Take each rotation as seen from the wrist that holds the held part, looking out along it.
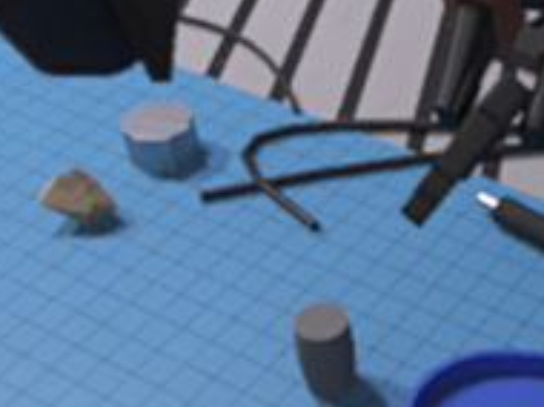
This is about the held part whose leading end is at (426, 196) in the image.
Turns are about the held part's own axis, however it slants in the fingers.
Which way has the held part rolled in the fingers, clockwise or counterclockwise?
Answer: Counterclockwise
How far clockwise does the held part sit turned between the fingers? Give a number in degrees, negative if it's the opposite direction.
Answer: -30
